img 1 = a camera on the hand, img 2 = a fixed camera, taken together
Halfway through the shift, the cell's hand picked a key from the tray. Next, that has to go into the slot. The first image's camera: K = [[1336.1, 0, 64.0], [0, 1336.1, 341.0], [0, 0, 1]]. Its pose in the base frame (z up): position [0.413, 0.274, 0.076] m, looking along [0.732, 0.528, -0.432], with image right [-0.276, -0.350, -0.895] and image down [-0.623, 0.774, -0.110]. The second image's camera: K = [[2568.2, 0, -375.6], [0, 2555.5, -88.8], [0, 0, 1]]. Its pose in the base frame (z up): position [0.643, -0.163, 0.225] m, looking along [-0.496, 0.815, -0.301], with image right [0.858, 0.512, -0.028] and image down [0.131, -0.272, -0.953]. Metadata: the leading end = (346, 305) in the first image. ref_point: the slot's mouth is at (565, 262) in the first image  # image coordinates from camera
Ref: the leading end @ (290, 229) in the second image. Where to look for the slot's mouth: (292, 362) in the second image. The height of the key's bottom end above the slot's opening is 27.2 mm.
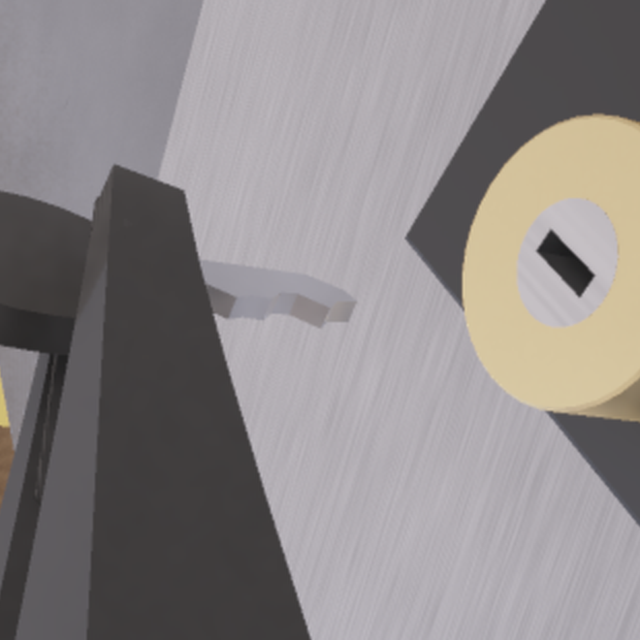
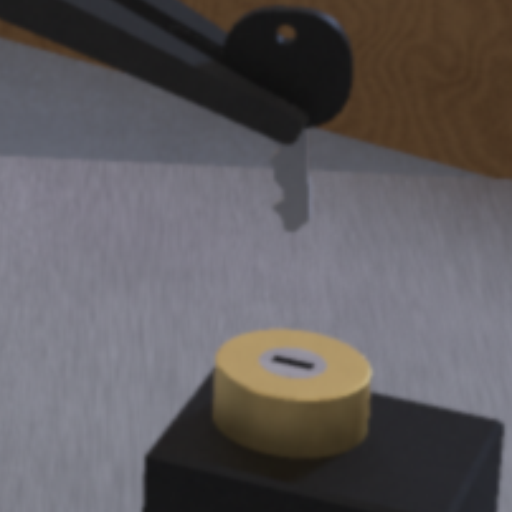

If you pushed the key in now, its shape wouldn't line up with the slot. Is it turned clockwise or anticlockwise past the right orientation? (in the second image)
It's turned anticlockwise past it.

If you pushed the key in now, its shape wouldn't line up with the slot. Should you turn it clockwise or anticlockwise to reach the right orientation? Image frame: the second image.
Turn it clockwise.
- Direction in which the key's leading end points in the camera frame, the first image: [0.87, 0.09, 0.49]

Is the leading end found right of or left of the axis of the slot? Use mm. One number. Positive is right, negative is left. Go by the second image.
-1.9

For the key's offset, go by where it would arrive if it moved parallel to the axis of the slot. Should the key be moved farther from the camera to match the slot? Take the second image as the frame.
No

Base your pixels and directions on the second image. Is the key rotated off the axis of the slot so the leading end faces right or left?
Right
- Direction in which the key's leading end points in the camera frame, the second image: [0.09, 0.95, 0.28]
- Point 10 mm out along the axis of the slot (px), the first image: (494, 249)
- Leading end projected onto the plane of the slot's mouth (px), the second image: (284, 345)

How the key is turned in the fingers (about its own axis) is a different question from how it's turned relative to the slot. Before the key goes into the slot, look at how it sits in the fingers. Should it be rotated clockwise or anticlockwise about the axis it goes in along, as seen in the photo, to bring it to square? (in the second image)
It should be rotated clockwise.

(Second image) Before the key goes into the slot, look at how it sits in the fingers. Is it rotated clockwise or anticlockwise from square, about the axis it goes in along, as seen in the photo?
It's rotated anticlockwise from square.
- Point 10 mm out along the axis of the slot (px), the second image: (295, 320)
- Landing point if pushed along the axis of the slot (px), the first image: (549, 336)

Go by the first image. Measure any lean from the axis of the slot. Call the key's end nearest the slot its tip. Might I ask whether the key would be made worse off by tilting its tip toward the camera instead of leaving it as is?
No

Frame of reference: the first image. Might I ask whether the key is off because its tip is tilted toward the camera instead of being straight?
No

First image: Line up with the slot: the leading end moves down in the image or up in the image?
Up

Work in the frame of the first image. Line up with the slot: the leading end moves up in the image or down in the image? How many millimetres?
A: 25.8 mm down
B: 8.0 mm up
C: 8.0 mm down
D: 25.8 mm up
B
